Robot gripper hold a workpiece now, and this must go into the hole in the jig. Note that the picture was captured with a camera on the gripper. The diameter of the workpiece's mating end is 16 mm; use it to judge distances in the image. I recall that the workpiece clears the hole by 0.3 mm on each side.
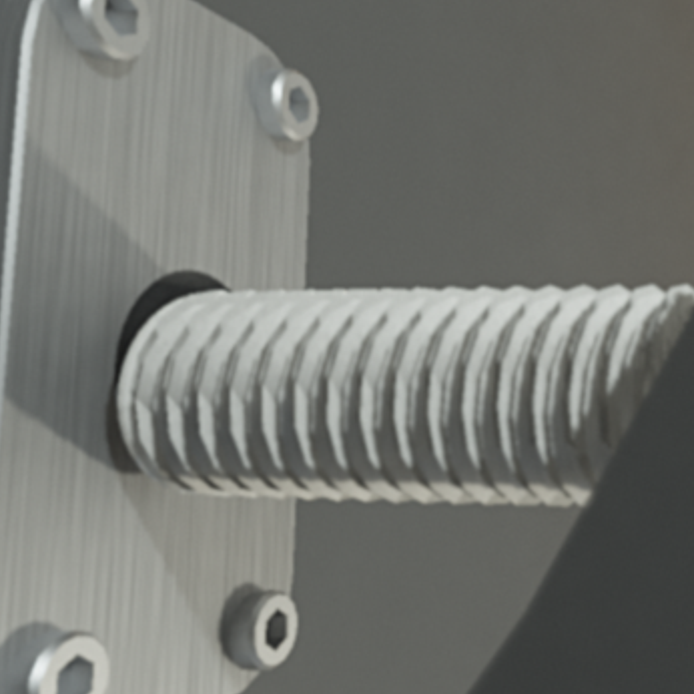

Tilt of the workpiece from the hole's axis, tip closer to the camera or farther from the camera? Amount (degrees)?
8° farther
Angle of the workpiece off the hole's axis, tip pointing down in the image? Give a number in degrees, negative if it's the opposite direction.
-3
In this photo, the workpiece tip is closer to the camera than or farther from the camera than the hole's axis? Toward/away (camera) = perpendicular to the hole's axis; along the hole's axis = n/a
closer
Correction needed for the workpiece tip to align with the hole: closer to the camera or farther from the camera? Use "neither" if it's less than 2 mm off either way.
farther
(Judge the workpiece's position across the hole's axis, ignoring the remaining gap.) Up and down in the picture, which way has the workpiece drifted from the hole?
Down
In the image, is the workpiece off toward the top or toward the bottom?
Bottom
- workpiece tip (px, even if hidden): (201, 392)
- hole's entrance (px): (193, 372)
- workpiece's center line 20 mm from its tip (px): (433, 394)
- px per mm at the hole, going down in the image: 12.4
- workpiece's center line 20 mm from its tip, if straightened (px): (453, 381)
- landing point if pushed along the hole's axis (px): (166, 394)
